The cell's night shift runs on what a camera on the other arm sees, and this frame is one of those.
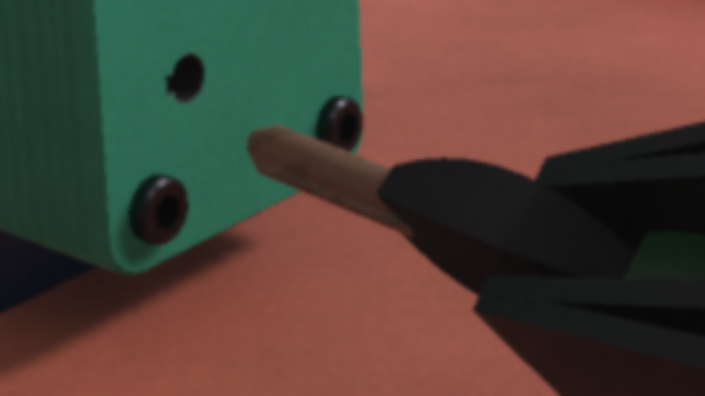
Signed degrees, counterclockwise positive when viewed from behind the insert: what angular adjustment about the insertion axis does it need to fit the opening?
-36
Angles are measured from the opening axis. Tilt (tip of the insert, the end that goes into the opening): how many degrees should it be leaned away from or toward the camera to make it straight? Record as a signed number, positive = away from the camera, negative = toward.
3°
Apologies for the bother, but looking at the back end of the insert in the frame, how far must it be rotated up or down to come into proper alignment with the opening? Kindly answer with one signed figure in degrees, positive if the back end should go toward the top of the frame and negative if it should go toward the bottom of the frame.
+6°
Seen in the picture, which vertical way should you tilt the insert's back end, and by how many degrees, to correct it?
Up, 6°
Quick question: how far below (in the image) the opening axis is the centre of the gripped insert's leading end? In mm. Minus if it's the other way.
4
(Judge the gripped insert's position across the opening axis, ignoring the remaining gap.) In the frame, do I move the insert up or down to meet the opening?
up
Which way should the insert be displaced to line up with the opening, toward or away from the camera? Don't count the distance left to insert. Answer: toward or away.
away
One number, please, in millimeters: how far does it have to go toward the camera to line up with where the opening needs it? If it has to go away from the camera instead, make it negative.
-2 mm
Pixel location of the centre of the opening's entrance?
(188, 78)
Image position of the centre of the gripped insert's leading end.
(253, 139)
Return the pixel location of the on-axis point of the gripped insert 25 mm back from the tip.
(533, 251)
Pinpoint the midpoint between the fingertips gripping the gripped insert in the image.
(585, 307)
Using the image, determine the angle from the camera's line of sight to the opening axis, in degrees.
48 deg
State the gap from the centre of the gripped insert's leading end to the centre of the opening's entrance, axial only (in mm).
11 mm
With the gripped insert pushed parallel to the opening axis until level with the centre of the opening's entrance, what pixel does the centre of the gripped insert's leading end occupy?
(159, 115)
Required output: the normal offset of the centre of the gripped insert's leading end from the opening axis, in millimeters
4 mm
